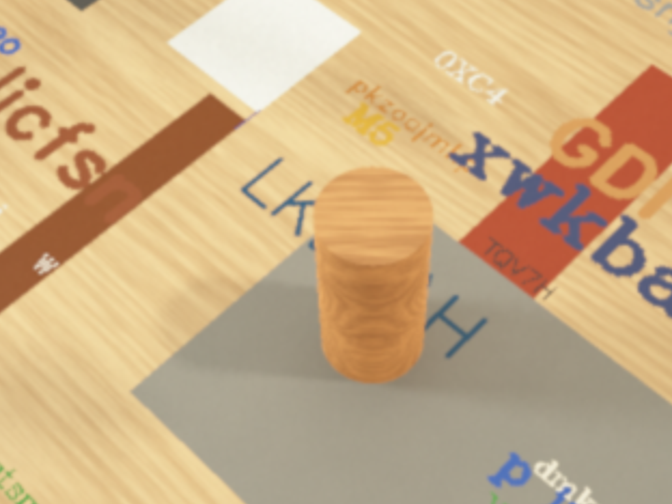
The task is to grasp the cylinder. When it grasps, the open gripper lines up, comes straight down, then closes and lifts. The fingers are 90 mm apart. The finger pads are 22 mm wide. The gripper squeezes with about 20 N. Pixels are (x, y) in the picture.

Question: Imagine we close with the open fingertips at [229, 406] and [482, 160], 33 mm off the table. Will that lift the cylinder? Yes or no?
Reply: Yes
